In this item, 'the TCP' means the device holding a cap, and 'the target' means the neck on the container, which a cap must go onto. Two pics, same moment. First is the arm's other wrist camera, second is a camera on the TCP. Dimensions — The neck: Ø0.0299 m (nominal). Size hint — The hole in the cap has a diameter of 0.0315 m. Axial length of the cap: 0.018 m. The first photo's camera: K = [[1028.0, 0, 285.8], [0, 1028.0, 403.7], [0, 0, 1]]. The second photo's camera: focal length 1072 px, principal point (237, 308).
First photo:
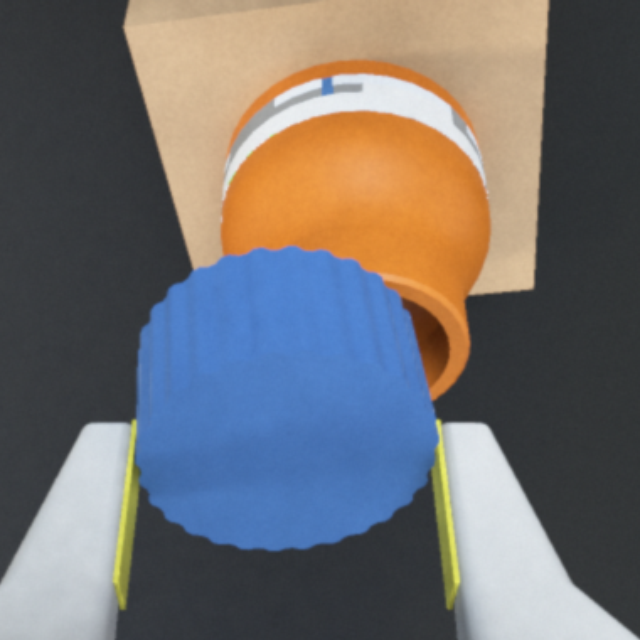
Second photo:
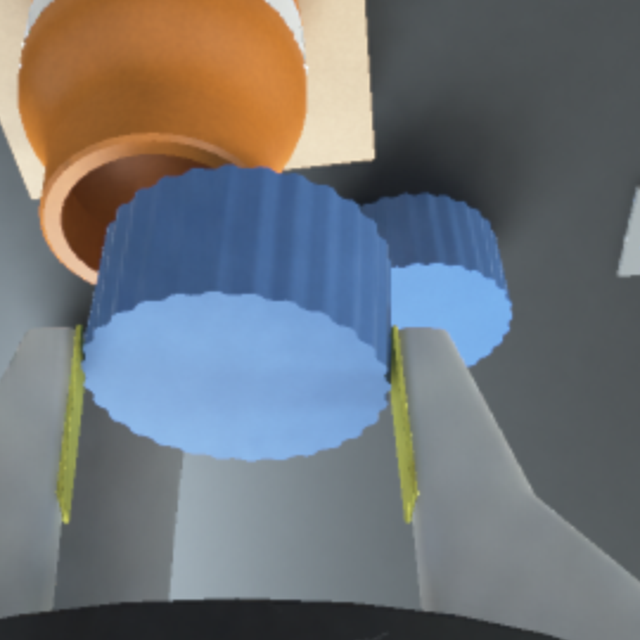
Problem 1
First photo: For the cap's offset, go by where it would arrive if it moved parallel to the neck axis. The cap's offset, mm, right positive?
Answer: -11.1 mm

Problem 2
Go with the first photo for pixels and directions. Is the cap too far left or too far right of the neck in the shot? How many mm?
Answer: Left, 11.1 mm

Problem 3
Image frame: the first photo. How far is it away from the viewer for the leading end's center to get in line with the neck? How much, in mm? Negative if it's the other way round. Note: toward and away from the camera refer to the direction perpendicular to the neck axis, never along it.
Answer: +3.9

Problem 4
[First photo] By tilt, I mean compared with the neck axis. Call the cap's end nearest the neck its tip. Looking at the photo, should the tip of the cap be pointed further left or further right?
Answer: It should be pointed further right.

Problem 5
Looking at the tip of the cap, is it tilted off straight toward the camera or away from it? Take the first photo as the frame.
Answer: Away
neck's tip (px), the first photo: (360, 356)
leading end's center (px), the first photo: (277, 356)
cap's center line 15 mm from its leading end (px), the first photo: (286, 441)
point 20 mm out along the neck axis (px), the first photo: (365, 474)
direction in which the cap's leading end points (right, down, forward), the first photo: [-0.08, -0.72, 0.69]
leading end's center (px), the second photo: (246, 265)
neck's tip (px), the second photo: (157, 226)
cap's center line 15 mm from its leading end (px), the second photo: (236, 362)
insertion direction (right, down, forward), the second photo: [-0.01, -0.77, 0.64]
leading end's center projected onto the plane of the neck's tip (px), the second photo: (245, 244)
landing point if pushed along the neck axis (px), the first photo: (277, 337)

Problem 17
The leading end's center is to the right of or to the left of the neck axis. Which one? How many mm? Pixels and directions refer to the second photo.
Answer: right, 11.4 mm
